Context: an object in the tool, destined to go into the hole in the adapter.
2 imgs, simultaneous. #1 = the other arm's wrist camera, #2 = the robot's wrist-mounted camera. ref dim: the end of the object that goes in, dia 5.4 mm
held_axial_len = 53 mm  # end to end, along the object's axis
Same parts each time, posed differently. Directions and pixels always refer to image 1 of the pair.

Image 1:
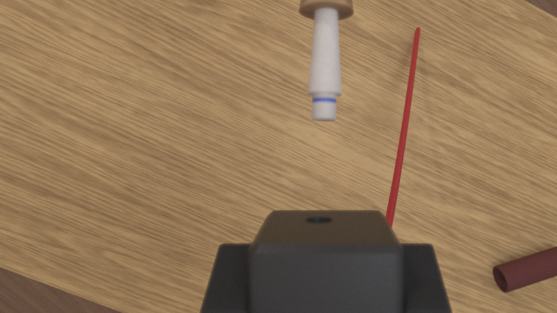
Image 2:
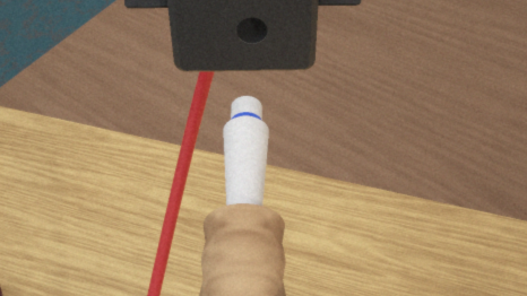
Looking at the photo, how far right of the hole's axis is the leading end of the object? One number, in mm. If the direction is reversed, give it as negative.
1.1
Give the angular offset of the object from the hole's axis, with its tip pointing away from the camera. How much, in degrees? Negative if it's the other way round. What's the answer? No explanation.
-7
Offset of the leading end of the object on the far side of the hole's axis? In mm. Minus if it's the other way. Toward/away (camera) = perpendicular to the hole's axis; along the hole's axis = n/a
-0.1

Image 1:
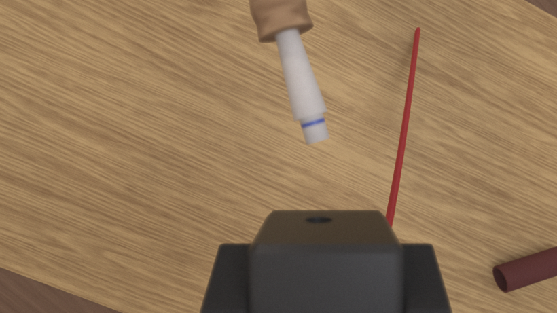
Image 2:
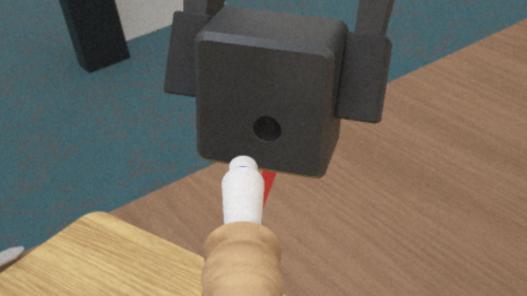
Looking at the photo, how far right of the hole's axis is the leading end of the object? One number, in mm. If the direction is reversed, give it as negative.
-0.1
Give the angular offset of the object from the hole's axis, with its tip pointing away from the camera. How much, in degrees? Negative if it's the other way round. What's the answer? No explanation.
-2
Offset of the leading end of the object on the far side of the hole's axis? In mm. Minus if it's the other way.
-1.4

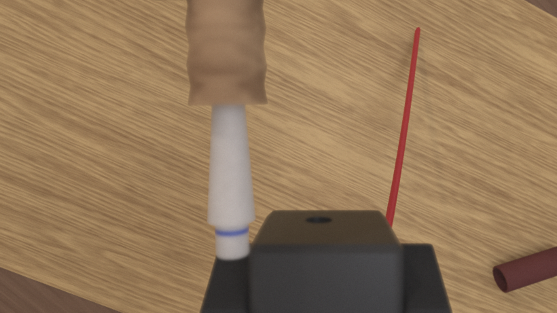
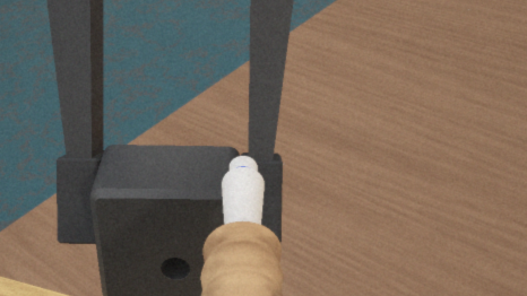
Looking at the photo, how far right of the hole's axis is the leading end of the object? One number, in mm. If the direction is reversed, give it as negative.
-16.5
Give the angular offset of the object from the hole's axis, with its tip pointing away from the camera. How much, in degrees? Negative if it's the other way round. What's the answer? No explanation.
2
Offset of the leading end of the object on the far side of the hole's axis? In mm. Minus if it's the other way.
-25.3

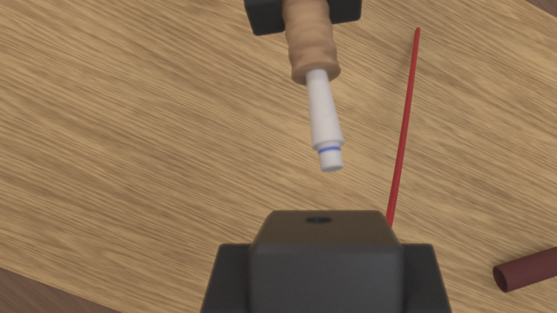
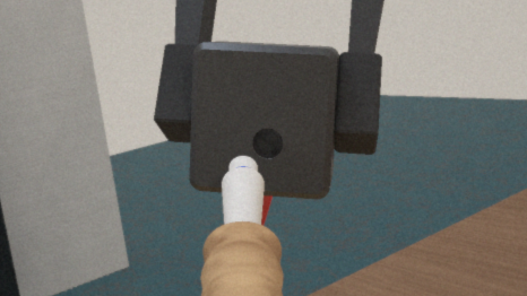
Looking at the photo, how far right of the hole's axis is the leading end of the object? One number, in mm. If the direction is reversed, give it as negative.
3.1
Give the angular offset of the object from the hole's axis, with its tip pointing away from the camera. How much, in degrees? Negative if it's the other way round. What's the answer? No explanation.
-23
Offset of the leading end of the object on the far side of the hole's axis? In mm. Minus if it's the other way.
3.0

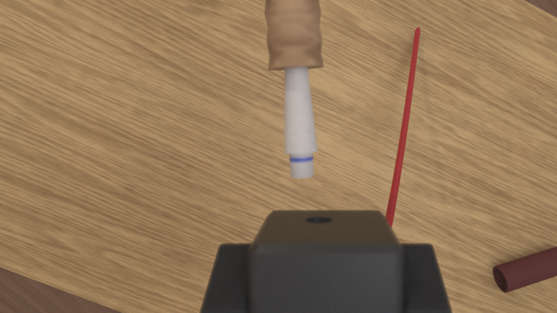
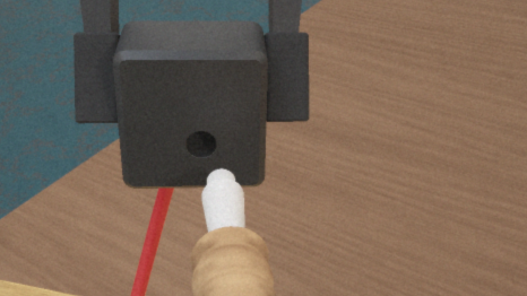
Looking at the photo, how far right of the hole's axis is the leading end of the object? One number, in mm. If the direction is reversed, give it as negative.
-3.8
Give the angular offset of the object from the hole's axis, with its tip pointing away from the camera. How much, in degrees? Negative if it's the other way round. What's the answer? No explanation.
2
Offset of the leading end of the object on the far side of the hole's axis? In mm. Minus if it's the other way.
2.6
